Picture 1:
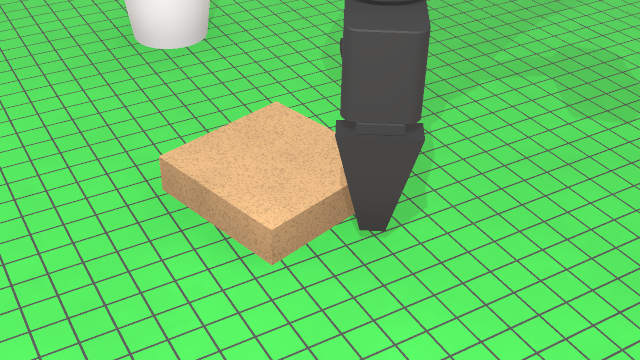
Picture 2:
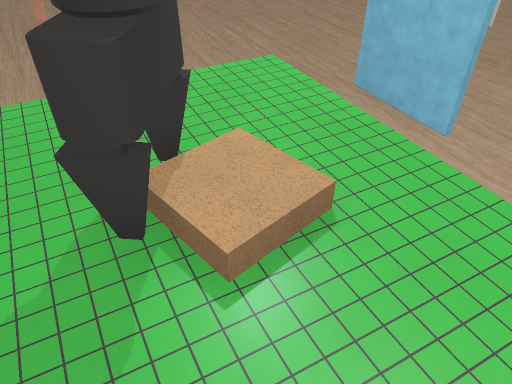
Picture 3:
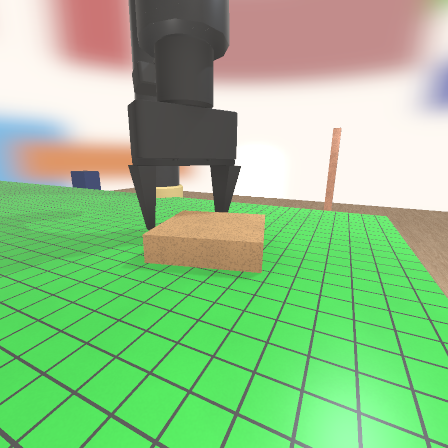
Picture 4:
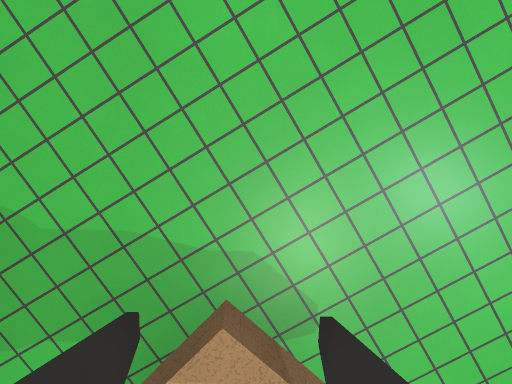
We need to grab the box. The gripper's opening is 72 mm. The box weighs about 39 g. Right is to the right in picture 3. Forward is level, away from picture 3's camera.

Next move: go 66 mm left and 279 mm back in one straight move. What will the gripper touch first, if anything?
The box
